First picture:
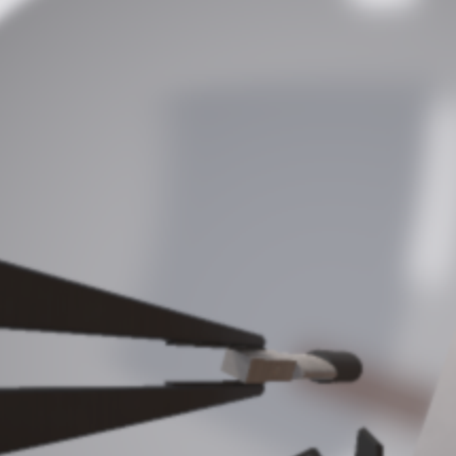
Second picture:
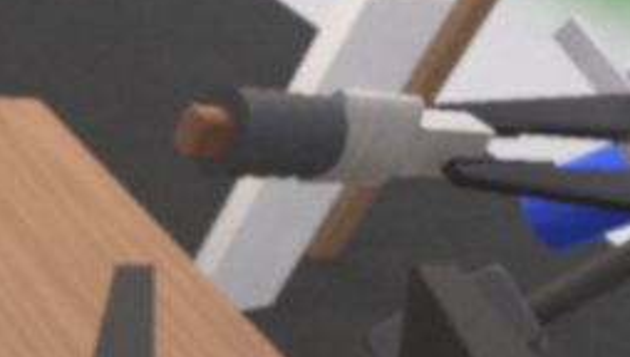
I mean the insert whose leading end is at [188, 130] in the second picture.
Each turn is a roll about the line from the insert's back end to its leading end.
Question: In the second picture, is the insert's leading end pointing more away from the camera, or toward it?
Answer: toward
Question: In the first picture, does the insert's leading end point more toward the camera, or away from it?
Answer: away
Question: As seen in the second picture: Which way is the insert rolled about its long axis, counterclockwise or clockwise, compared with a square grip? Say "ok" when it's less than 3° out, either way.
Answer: counterclockwise
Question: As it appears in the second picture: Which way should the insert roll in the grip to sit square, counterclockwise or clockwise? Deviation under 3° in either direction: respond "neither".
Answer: clockwise
